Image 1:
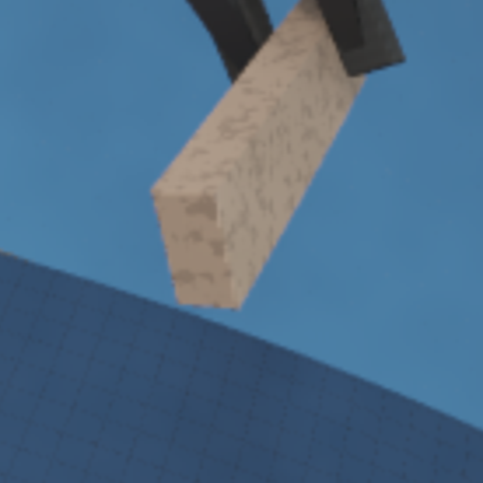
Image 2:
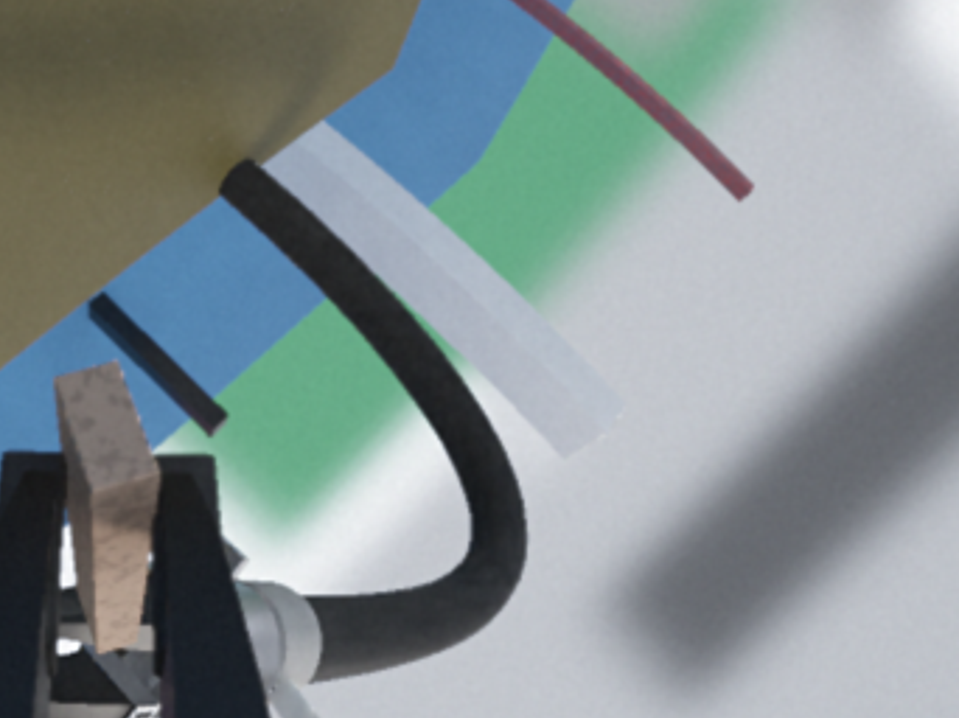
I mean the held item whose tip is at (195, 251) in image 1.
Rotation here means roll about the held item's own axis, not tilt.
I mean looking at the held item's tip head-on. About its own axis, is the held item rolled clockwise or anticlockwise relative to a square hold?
clockwise
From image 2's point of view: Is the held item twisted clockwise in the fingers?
no
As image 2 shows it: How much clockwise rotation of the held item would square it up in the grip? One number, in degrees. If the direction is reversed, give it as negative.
18
